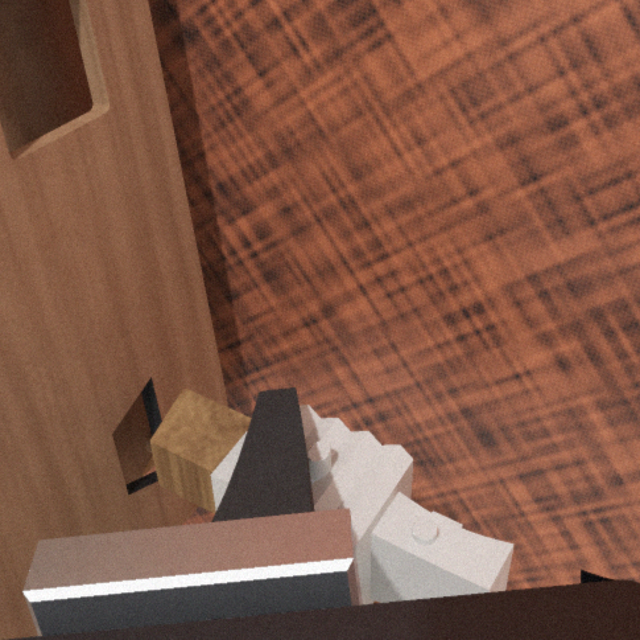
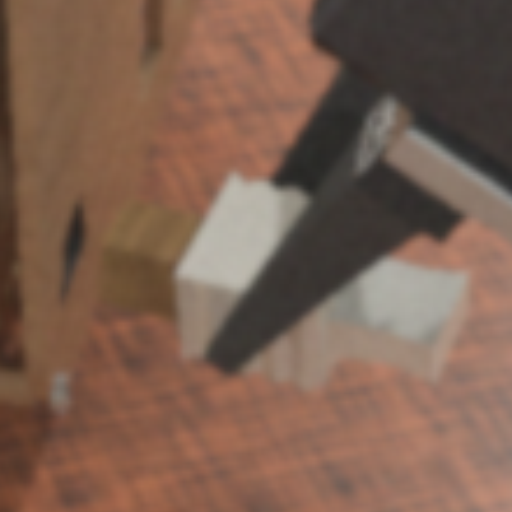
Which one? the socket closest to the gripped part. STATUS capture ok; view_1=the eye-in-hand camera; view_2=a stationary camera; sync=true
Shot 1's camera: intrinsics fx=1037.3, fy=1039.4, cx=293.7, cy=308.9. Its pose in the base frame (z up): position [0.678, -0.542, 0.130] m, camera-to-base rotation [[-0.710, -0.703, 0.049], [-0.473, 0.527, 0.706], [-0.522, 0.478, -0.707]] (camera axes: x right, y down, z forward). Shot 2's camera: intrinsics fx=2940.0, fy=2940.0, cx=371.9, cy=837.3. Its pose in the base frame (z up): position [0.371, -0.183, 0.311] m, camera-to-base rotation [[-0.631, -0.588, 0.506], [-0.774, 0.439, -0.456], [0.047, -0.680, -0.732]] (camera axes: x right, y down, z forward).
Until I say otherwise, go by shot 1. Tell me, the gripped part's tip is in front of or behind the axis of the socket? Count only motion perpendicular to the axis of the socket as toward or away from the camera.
In front
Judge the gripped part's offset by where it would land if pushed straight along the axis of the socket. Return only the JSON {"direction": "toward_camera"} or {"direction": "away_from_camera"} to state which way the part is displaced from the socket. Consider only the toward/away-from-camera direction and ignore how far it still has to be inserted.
{"direction": "toward_camera"}
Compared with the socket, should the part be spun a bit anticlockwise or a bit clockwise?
clockwise
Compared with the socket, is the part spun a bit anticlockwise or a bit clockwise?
anticlockwise
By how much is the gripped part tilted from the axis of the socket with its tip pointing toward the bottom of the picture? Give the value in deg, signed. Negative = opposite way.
-8.5
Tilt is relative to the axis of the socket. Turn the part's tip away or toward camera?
away
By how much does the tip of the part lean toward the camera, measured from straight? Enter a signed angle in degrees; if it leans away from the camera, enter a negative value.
8.3°
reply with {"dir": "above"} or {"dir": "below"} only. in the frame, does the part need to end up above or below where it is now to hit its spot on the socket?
{"dir": "below"}
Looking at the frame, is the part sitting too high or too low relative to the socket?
Too high
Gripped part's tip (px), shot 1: (171, 443)
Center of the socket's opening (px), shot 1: (142, 445)
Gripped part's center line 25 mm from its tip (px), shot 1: (305, 508)
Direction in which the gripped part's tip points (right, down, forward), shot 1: [-0.85, -0.34, 0.41]
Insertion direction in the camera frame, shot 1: [-0.84, -0.16, 0.51]
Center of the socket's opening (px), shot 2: (73, 245)
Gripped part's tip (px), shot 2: (117, 242)
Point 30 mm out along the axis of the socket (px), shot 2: (261, 269)
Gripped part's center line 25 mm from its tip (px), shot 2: (265, 280)
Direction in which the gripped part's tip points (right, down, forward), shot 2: [-0.94, -0.28, 0.20]
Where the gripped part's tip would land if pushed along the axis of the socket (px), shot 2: (76, 237)
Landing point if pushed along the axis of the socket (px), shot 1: (139, 433)
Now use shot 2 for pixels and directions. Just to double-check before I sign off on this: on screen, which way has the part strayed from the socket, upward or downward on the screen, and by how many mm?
Upward, 1.3 mm
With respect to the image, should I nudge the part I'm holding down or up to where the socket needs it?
down
